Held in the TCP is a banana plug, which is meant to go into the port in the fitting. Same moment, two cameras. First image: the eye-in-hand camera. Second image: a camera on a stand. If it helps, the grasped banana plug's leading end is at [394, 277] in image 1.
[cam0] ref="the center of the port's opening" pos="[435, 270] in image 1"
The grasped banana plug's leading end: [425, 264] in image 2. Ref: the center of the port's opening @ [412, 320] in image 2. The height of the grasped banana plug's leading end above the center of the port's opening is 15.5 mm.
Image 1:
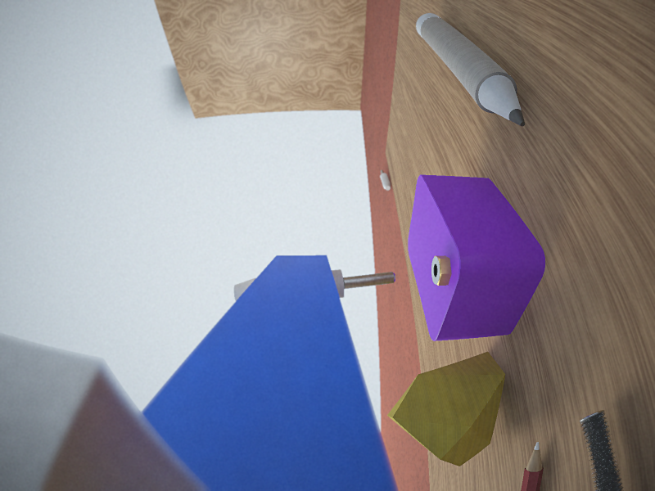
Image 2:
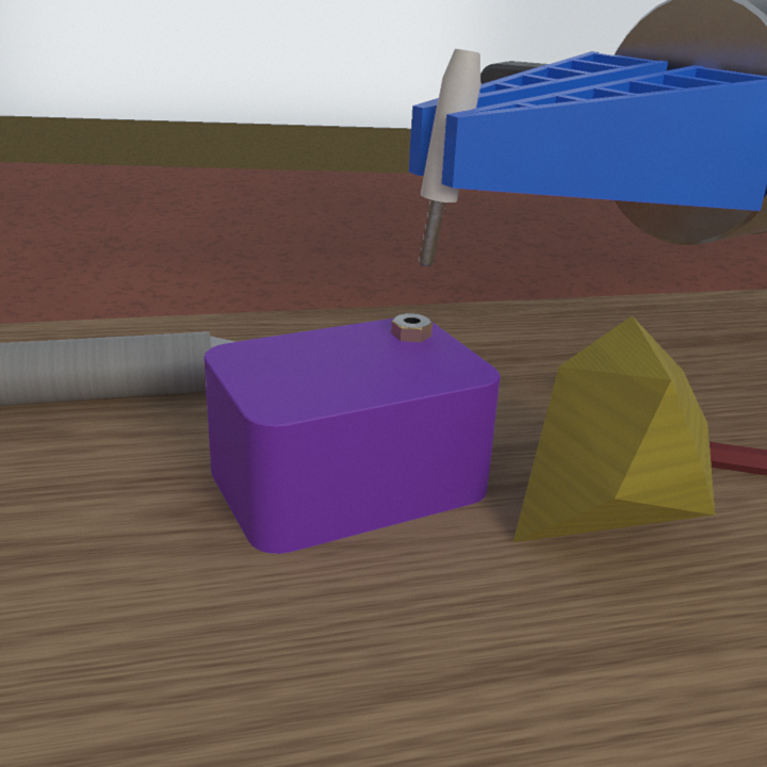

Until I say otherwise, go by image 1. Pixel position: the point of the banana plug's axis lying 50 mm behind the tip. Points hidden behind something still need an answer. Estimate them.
[246, 293]
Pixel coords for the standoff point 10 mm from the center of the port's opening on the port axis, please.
[408, 270]
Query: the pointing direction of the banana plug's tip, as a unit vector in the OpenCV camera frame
[0.99, -0.10, 0.07]
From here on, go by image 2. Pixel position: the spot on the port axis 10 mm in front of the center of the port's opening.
[414, 285]
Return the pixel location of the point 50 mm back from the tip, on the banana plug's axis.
[464, 66]
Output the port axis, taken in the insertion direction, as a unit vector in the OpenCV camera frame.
[-0.04, 0.89, 0.45]
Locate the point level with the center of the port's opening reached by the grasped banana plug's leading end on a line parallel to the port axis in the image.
[422, 319]
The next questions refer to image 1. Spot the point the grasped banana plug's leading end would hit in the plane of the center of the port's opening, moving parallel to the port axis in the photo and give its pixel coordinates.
[437, 276]
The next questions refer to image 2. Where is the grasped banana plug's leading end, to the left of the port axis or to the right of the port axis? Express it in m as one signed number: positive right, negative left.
0.003
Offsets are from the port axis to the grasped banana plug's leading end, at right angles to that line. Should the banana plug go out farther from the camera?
No
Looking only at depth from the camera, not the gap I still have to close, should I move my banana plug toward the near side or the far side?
Toward the near side.
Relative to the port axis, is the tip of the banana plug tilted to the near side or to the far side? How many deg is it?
Near side, 3 deg
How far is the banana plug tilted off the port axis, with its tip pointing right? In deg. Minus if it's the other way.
-7
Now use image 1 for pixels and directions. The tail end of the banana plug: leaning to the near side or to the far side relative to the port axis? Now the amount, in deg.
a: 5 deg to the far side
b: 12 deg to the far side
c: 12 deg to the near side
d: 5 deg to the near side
d
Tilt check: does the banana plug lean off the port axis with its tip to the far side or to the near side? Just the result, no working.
Far side
